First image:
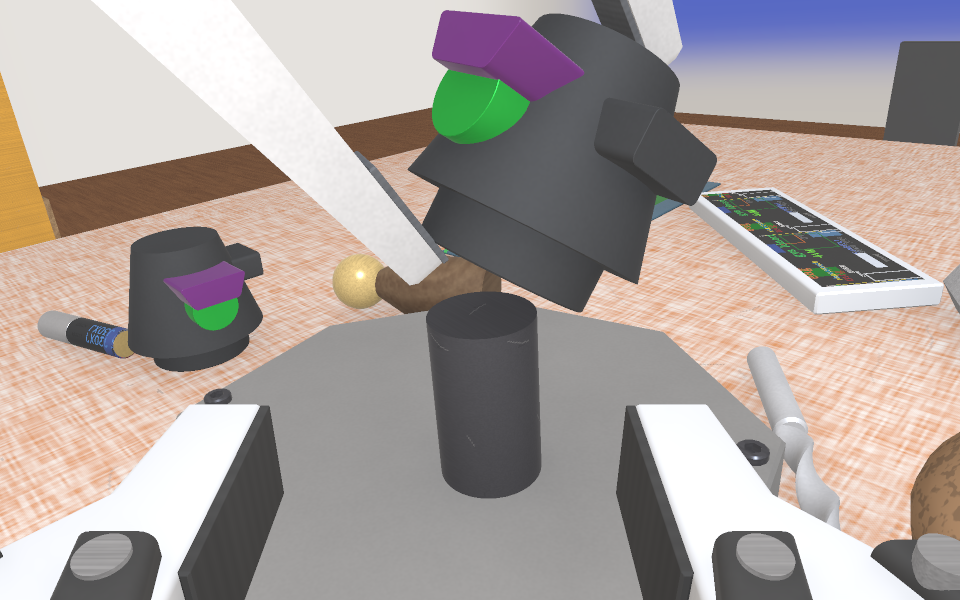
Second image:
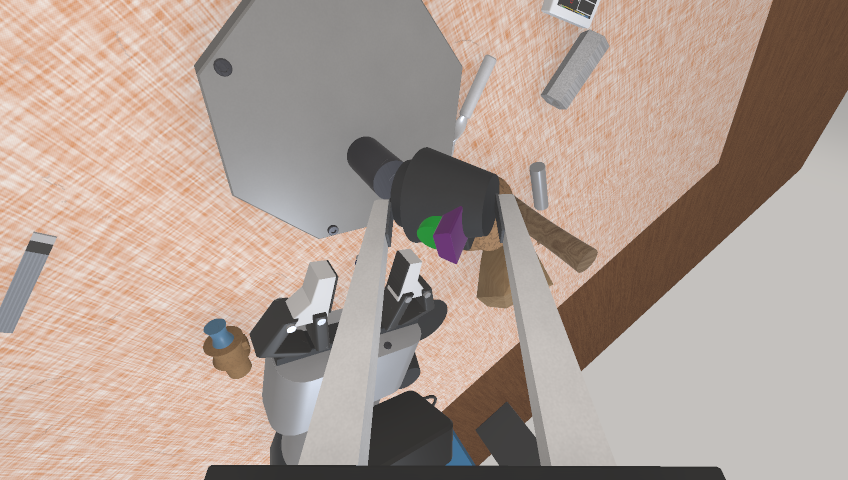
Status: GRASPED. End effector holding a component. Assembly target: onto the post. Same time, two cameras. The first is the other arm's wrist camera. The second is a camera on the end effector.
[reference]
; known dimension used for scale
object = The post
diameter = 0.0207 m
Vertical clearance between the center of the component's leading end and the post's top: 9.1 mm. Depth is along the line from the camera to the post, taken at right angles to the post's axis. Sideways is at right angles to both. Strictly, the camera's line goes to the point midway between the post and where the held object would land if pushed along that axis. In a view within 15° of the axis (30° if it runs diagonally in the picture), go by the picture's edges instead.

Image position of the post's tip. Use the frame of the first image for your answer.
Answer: (481, 313)
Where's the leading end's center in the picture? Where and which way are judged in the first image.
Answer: (499, 271)
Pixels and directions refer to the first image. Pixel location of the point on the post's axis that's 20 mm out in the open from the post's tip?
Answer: (474, 210)
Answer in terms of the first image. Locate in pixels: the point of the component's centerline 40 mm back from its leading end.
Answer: (603, 63)
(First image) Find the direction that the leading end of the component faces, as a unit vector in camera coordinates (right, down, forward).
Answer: [-0.44, 0.89, 0.10]
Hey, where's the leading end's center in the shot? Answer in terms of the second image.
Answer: (407, 193)
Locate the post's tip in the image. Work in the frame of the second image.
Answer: (392, 180)
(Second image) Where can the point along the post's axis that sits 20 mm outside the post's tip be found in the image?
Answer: (412, 199)
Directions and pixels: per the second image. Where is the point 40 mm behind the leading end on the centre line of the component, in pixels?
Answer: (488, 205)
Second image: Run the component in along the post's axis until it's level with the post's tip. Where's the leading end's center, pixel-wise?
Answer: (398, 185)
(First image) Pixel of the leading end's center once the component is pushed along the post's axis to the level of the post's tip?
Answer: (502, 318)
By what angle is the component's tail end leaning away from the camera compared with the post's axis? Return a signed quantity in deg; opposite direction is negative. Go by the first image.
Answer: 18
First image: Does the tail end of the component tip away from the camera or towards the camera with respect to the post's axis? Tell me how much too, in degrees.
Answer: away, 18 degrees
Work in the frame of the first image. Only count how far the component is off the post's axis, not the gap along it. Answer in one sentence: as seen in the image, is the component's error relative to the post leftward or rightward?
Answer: Its error is rightward.
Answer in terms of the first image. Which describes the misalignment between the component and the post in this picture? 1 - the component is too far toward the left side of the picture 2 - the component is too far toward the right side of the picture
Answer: 2
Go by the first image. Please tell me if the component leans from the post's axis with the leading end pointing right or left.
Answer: left
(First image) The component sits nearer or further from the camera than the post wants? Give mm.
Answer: Nearer, 2.5 mm.
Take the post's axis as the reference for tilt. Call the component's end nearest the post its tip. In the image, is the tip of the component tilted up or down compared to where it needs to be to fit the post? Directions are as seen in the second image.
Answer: down
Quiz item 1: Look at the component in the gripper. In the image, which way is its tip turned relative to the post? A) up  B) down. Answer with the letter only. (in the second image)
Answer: B
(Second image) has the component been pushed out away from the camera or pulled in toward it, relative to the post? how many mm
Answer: pushed out away from the camera, 4.6 mm
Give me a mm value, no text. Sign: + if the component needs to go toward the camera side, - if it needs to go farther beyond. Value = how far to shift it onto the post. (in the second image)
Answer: 4.6
